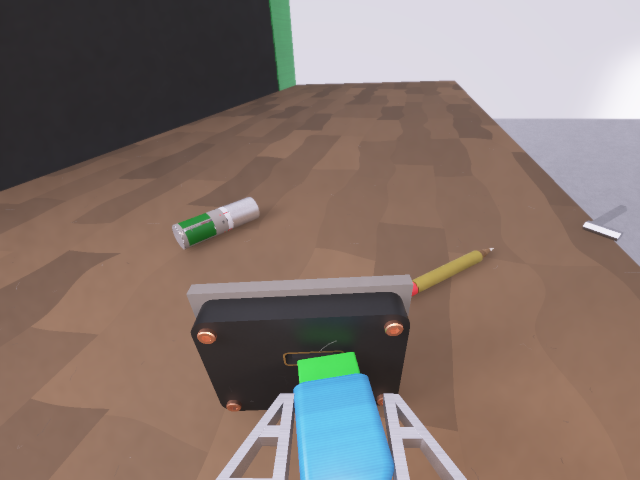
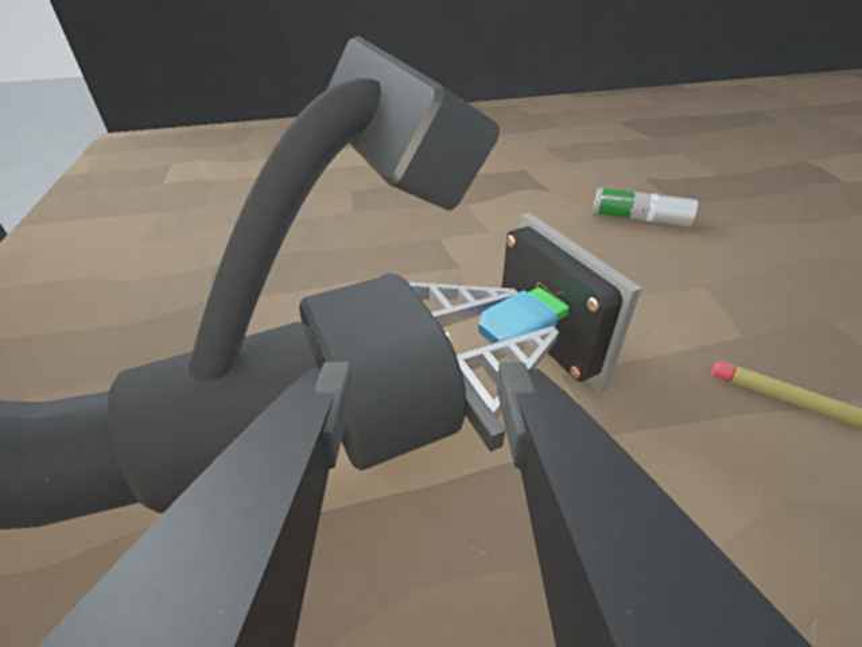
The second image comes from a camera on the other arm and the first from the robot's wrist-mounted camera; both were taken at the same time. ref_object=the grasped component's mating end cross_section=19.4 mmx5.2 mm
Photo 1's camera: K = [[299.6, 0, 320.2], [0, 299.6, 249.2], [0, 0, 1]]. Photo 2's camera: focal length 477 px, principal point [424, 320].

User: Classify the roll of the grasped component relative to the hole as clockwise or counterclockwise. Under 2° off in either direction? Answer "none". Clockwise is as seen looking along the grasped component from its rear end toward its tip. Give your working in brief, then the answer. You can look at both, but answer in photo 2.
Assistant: Across its tip, its midline runs from [537, 291] to [568, 311]
Matched to the hole, that would run from [537, 291] to [568, 311]
So it's rolled about 0°
Answer: none

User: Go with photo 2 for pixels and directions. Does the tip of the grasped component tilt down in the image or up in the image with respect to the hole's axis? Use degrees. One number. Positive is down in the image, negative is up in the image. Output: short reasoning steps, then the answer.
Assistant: Tip at [552, 300]
30 mm back along its center line: [505, 327]
If it were straight, that would be at [500, 320]
The difference has a component of 7.8 px down in the image
At about 2.22 px/mm, that's 7.8 / 2.22 = 3.5 mm
Its rear end leans asin(3.5 / 30) = 7° that way, so its tip points up in the image
Answer: -7

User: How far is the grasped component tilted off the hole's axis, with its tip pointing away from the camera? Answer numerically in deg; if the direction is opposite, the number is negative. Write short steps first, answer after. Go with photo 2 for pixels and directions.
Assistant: If it were straight, the grasped component would be seen about 55° from end-on
It's seen about 52° from end-on
Its rear end leans 55 - 52 = 3° closer to the camera, so its tip points farther from the camera
Answer: 3

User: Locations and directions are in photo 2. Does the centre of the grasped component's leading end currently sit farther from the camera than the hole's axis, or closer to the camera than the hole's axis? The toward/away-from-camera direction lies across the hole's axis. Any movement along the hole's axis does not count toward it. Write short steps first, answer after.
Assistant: Photo 2: tip at [552, 300], hole at [550, 298]
Photo 1: tip at [326, 359], hole at [314, 358]
Let g be the gap along the axis, d the offset away from photo 2's camera, and s the offset downward in photo 2
s ≈ 1.4 mm
In photo 2 it looks -0.5 mm out along the axis: 0.82 g + 0.57 d = -0.5
In photo 1 it looks 4.1 mm across the axis (right is positive): -0.64 d + 0.77 s = 4.1
Solving: g = 2.7 mm, d = -4.7 mm
Answer: closer
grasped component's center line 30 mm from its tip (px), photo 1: [345, 461]
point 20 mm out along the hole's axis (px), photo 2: [516, 311]
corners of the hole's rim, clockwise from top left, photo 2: [538, 283], [565, 305], [563, 314], [536, 292]
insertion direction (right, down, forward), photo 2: [0.89, -0.31, 0.34]
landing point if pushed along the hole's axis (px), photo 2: [557, 299]
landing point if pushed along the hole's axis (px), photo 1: [326, 353]

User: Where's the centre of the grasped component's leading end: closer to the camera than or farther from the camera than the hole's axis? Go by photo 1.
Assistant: closer

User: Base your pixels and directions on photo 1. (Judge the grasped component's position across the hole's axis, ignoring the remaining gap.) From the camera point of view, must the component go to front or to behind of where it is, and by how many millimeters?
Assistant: To behind, 2.5 mm
